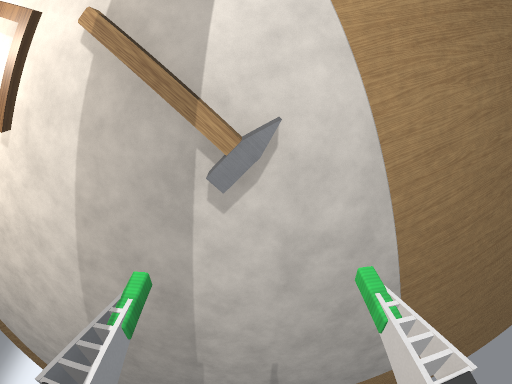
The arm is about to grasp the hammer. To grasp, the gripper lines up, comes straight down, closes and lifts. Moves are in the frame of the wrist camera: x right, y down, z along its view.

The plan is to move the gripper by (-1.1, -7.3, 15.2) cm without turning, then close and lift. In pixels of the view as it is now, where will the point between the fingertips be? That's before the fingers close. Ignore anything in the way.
(243, 152)

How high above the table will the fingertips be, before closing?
1.6 cm

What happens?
It's held firmly, and lifts cleanly.

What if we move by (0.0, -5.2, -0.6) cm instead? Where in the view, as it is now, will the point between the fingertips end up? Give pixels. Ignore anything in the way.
(253, 144)

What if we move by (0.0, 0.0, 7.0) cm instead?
(254, 245)

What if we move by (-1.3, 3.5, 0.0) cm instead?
(223, 352)

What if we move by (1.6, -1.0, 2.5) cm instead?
(287, 243)
